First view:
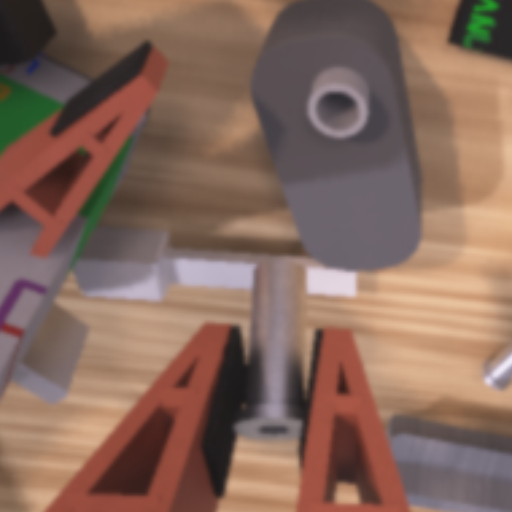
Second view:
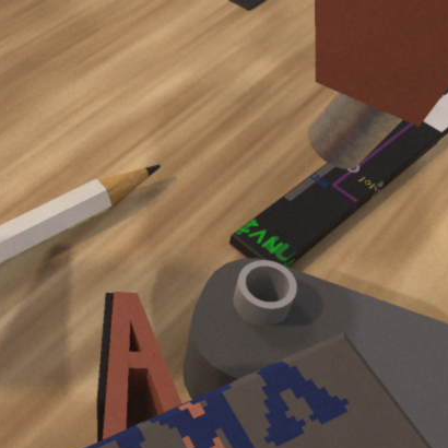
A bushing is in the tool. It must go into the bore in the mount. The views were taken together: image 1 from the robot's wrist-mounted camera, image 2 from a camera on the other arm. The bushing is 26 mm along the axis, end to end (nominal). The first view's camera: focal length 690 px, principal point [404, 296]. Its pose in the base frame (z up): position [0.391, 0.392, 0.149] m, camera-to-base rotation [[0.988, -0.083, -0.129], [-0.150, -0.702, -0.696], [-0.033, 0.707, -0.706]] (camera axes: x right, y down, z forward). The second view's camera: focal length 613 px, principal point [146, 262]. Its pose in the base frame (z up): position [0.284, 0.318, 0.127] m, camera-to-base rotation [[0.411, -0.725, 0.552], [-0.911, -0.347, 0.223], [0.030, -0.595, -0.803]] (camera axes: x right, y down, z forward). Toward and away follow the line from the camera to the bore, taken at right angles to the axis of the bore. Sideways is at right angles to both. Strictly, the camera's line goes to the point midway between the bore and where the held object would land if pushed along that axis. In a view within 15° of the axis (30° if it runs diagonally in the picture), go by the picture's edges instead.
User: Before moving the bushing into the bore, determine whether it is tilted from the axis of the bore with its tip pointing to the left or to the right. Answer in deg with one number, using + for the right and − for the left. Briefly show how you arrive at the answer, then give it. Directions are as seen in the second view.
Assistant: Tip at [335, 144]
10 mm back along its center line: [379, 95]
If it were straight, that would be at [356, 86]
The difference has a component of 24.8 px to the right
At about 7.92 px/mm, that's 24.8 / 7.92 = 3.1 mm
Its tail end leans asin(3.1 / 10) = 18° that way, so its tip points to the left
So: -18
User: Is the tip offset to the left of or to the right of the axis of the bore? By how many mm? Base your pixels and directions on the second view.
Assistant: 2.9 mm right
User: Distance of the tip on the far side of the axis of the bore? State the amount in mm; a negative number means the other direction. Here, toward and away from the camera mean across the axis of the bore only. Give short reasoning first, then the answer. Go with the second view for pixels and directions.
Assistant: The second view: tip at [335, 144], bore at [267, 283]
The first view: tip at [280, 272], bore at [337, 111]
Let g be the gap along the axis, d the offset away from the second view's camera, and s the offset to the right in the second view
s ≈ 2.9 mm
In the second view it looks 22.1 mm out along the axis: 0.6 g + 0.8 d - 0.02 s = 22.1
In the first view it looks 27.3 mm out along the axis: 0.51 g - 0.35 d + 0.78 s = 27.3
Solving: g = 45.0 mm, d = -6.0 mm
So: -6.0
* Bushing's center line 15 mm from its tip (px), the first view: [276, 357]
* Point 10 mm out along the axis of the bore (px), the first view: [332, 137]
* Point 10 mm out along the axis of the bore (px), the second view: [277, 254]
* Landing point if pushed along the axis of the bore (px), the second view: [273, 310]
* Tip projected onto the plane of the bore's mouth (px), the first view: [314, 127]
